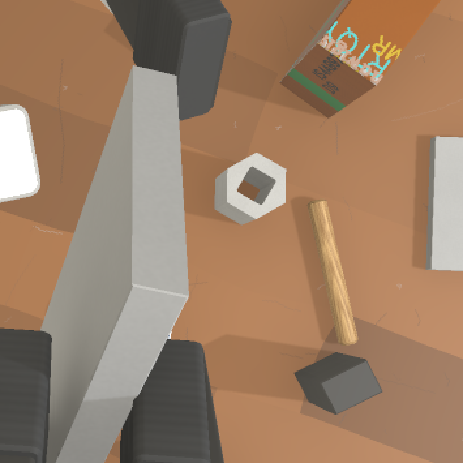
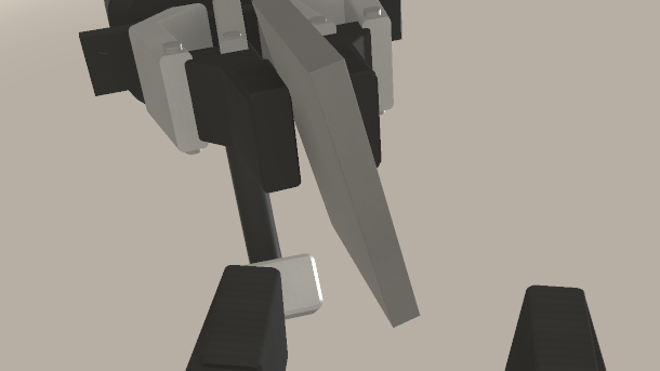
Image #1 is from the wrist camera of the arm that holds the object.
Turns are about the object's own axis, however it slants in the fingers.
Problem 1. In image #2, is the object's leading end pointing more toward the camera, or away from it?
toward
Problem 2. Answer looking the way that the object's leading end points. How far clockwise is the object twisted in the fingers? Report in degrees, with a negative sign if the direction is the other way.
12
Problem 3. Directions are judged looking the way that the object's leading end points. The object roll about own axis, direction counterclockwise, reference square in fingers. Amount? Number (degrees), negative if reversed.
-12
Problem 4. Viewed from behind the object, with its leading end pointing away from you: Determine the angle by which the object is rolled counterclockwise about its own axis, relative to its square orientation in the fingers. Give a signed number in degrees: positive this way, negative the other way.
-12
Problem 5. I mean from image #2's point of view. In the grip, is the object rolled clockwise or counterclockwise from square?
counterclockwise
